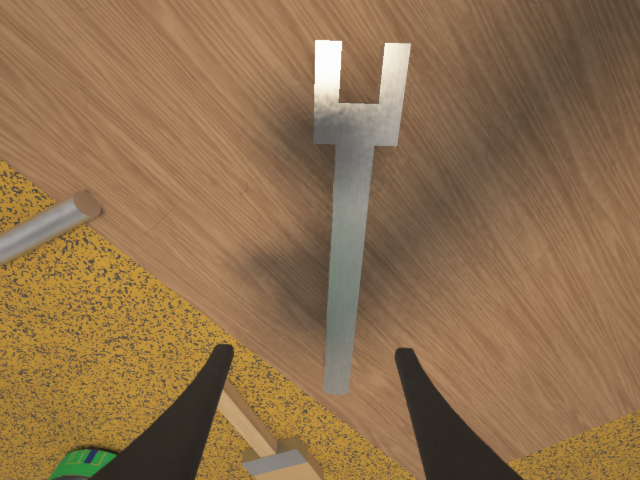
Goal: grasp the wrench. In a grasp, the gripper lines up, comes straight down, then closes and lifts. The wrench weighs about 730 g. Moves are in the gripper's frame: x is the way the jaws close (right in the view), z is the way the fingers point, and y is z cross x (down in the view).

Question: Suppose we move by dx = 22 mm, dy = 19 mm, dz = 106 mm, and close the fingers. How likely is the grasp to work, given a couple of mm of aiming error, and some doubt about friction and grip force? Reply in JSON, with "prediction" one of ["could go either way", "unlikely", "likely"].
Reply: {"prediction": "unlikely"}

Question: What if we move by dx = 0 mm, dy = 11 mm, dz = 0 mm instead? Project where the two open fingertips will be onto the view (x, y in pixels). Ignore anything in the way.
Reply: (235, 373) and (389, 376)

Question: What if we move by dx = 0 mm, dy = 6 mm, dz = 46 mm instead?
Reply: (258, 287) and (373, 289)

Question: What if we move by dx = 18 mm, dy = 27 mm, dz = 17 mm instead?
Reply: (291, 367) and (420, 370)

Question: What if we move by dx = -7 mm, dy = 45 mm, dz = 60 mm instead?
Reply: (254, 328) and (350, 330)

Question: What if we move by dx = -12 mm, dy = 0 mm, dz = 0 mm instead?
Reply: (200, 349) and (361, 353)

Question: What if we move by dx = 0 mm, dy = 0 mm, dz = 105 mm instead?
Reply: (274, 227) and (360, 229)

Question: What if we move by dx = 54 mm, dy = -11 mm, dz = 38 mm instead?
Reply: (374, 269) and (499, 272)

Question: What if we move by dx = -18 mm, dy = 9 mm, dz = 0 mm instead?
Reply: (185, 368) and (341, 371)
